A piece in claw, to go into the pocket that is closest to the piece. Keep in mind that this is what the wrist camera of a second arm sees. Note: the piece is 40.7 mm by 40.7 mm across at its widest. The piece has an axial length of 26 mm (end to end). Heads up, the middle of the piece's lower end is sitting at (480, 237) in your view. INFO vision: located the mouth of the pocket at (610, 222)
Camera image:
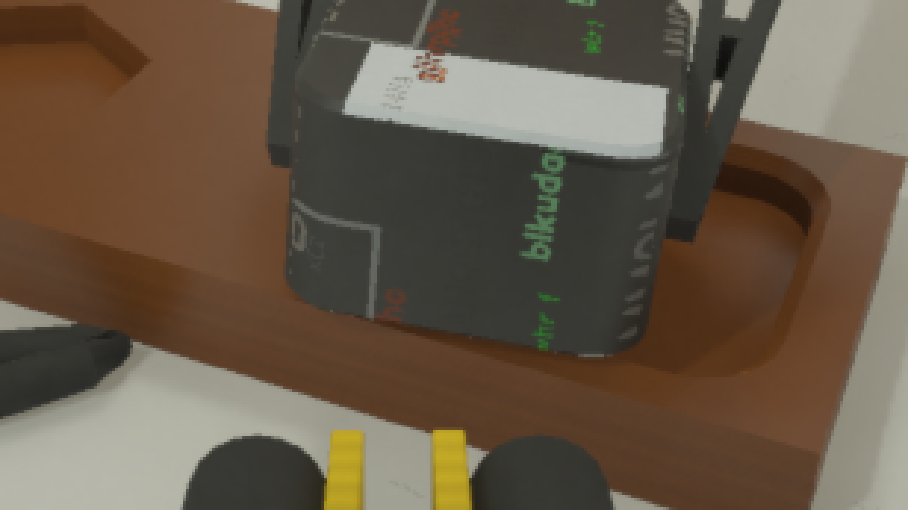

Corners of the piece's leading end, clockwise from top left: (353, 132), (652, 180), (634, 365), (280, 303)
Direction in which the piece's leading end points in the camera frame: [-0.08, 0.86, 0.51]
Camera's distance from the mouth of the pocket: 20.2 cm
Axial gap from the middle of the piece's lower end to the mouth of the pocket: 1.6 mm
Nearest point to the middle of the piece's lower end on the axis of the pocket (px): (611, 211)
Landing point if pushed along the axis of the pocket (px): (479, 248)
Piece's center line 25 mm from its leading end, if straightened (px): (493, 53)

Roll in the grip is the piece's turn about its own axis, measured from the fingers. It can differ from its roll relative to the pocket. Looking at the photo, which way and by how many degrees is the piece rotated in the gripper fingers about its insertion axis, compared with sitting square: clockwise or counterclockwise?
counterclockwise, 2°

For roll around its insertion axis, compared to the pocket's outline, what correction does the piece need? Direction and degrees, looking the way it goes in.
Clockwise 12°

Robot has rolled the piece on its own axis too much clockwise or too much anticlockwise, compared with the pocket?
anticlockwise

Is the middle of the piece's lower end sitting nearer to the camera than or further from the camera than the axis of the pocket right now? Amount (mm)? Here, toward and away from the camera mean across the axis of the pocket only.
Nearer, 8.1 mm

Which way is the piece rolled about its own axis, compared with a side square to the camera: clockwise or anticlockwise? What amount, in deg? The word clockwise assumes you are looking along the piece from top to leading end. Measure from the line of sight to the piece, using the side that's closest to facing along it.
Clockwise, 4°

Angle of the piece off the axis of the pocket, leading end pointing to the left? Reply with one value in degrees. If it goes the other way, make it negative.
2

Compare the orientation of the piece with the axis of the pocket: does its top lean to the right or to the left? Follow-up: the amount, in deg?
Right, 2°

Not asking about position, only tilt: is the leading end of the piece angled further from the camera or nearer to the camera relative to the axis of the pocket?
Nearer

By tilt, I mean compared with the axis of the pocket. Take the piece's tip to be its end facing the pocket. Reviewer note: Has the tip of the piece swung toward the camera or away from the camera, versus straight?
The tip has swung 3° toward the camera.
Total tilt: 4°
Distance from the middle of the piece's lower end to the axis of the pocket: 17.3 mm
